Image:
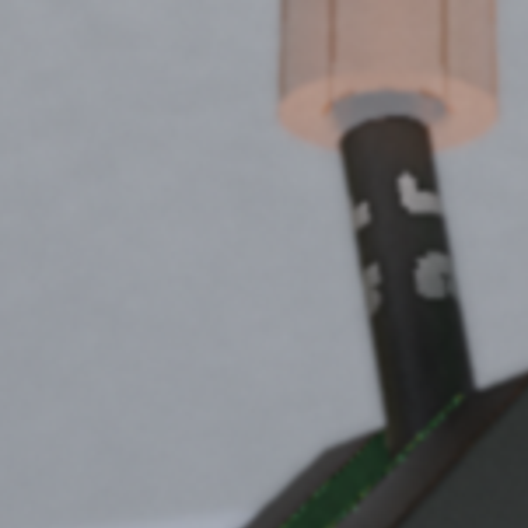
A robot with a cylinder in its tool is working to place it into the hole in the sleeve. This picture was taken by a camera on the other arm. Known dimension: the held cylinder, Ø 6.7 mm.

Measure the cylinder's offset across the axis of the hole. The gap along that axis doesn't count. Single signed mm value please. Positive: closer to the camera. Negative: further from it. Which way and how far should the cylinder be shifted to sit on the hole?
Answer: 1.6
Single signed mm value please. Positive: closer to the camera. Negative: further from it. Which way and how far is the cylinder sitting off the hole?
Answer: -1.6
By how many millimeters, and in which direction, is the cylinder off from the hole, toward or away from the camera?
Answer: 1.6 mm away from the camera
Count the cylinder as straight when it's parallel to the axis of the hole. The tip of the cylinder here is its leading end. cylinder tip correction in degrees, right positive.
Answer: 9
